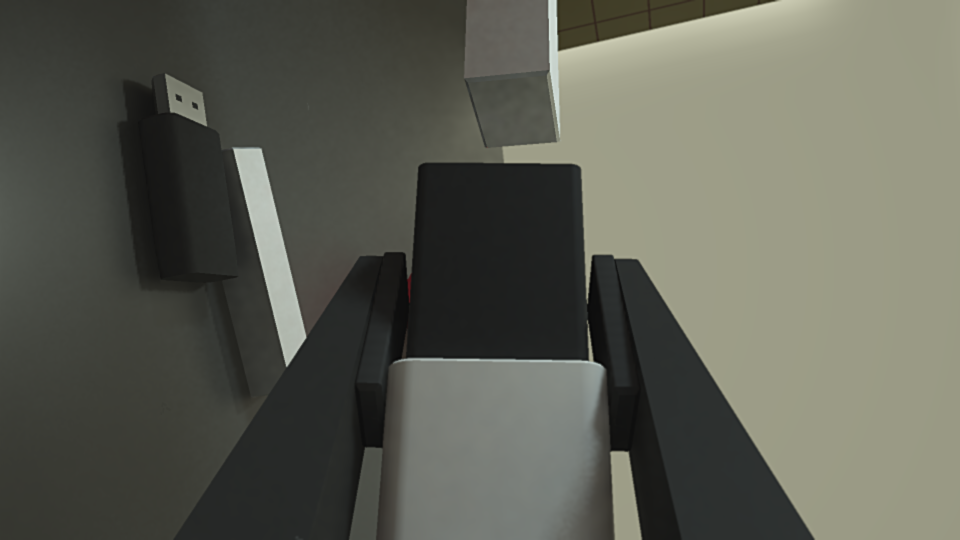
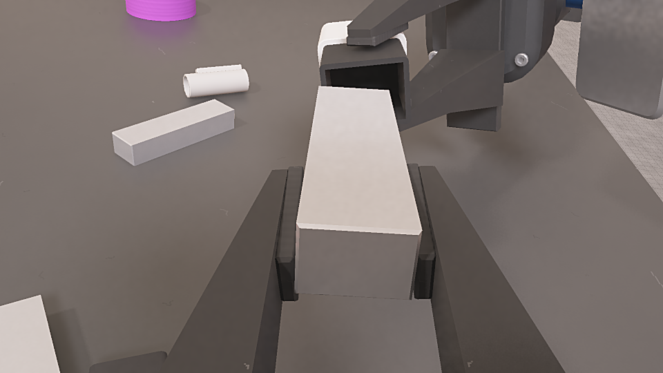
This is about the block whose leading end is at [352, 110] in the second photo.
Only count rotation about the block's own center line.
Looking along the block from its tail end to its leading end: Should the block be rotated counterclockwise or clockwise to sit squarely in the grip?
Counterclockwise
